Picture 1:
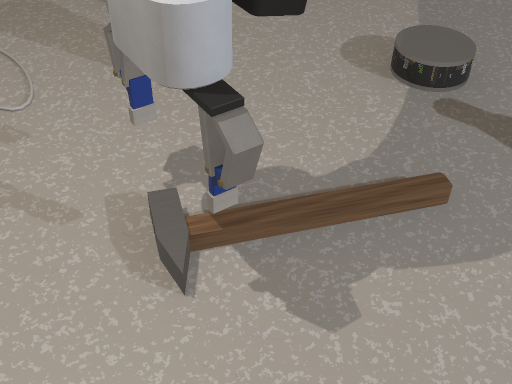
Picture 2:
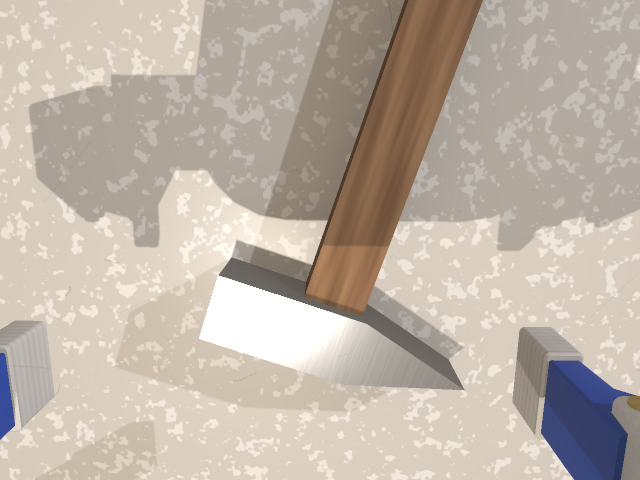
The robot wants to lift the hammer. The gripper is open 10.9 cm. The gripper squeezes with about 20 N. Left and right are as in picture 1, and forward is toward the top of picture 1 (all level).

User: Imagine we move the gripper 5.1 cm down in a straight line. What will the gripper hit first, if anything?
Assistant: Nothing
